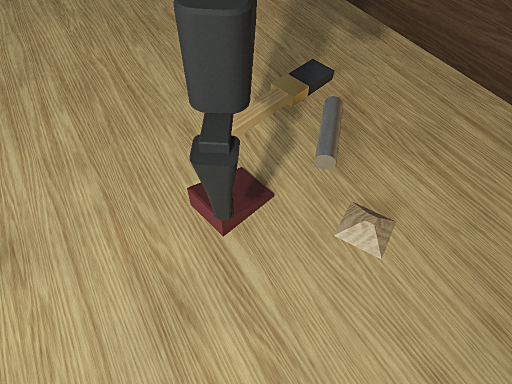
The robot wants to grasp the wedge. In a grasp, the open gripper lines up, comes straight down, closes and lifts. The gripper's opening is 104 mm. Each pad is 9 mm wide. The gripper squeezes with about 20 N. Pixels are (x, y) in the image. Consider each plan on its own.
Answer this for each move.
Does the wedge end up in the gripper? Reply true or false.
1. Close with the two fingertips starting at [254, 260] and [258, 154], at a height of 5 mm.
false
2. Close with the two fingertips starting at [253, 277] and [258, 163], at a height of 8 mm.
false
